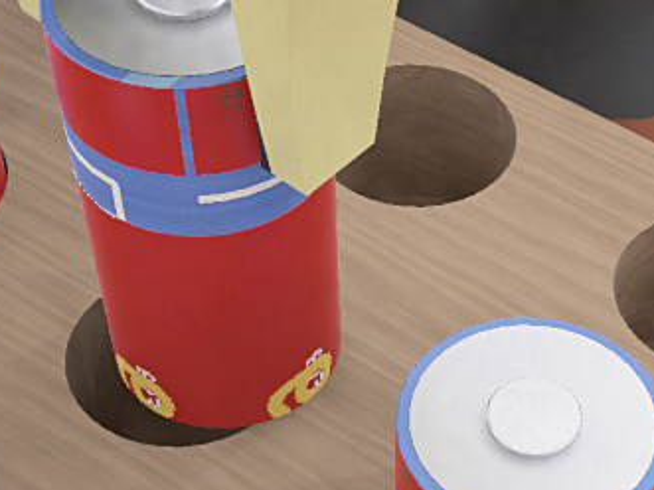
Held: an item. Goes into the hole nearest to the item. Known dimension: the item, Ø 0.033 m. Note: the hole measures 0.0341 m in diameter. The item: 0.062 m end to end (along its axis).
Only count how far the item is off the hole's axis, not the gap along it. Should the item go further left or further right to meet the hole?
left
